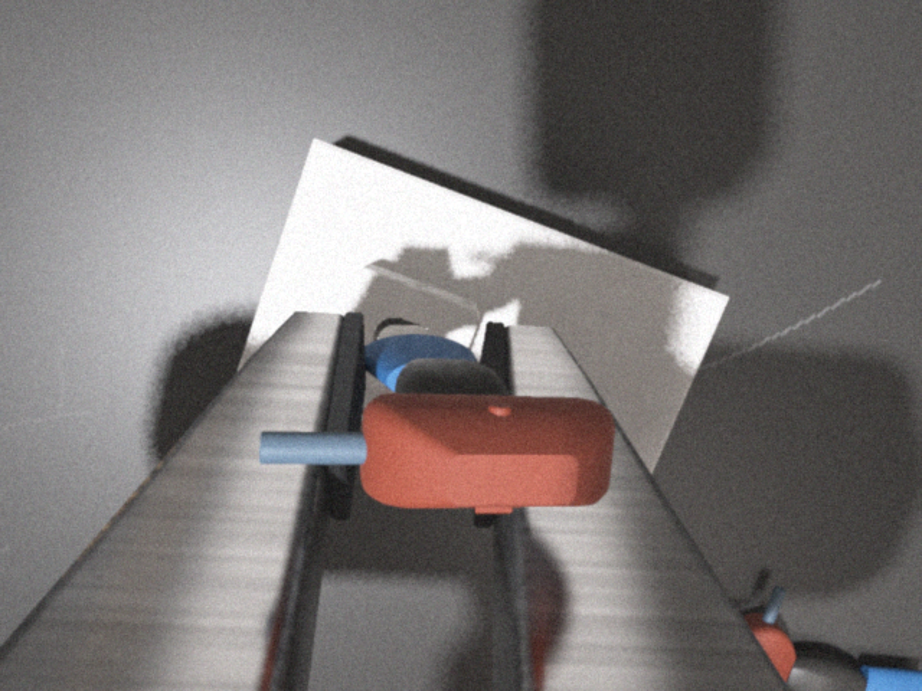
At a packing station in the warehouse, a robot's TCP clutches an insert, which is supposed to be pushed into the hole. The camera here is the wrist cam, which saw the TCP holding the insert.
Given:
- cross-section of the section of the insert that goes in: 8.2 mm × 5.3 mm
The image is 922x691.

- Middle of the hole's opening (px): (402, 340)
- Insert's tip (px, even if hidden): (404, 341)
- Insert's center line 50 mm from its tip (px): (488, 447)
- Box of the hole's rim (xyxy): [374, 317, 431, 363]
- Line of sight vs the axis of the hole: 10.6°
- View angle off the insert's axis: 12.1°
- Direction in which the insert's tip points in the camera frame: [-0.20, -0.17, 0.96]
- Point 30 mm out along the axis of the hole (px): (392, 386)
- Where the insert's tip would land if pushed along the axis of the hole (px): (406, 328)
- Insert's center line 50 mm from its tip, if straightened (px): (379, 460)
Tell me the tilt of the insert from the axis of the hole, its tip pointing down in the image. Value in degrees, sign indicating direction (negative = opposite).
+0.8
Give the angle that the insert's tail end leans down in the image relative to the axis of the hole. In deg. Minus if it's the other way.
-0.8
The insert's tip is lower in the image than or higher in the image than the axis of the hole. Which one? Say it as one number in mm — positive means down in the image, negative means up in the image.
-2.0
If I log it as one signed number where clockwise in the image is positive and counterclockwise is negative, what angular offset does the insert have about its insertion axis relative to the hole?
-16.4°
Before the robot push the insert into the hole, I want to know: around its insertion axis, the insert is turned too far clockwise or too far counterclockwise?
Too far counterclockwise
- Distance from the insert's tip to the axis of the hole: 2.1 mm
